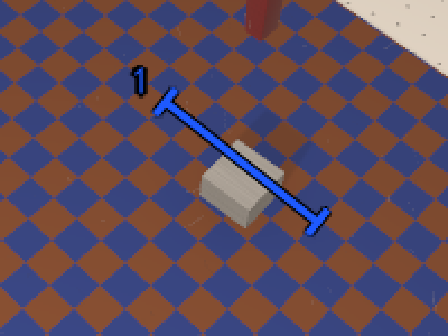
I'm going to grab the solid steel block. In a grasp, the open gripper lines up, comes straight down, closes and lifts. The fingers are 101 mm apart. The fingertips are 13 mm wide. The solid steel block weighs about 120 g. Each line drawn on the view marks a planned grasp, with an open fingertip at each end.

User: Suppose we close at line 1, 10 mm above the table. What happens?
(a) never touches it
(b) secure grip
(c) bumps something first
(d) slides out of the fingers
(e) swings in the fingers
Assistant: b
